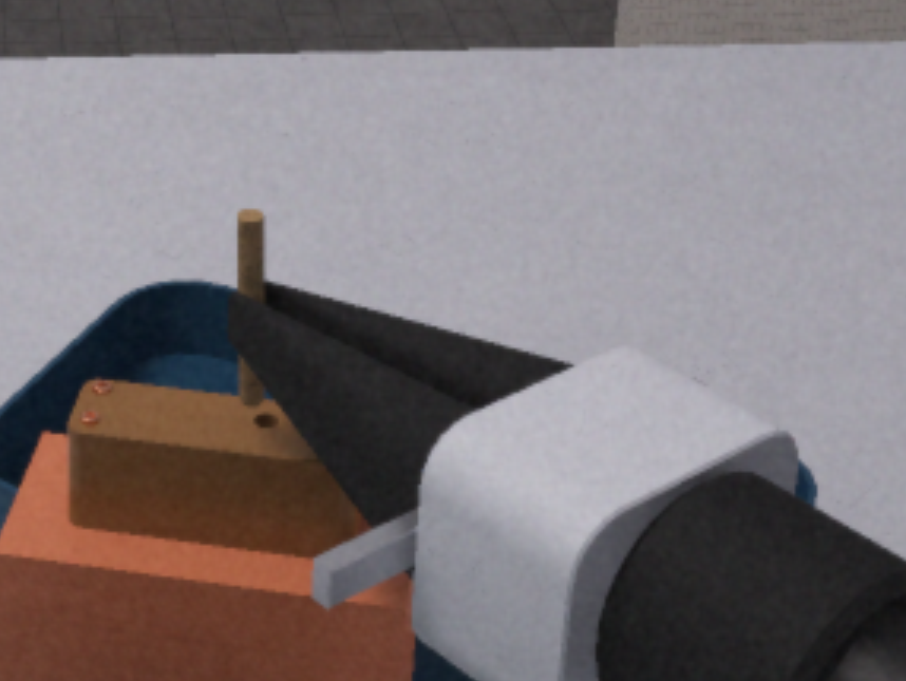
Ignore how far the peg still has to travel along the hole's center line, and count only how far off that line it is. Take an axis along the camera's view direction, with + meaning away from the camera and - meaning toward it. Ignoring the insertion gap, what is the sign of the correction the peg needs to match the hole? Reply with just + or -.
+
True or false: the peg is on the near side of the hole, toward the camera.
True
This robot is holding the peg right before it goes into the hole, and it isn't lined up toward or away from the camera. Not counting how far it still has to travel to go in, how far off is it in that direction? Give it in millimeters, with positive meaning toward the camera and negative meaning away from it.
+7 mm
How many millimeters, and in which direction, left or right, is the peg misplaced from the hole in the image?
4 mm, left
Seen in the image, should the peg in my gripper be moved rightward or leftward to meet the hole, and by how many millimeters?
Rightward, 4 mm
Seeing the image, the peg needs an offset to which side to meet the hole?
The right
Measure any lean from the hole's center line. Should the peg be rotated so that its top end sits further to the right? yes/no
yes
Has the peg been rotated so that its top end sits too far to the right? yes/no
no
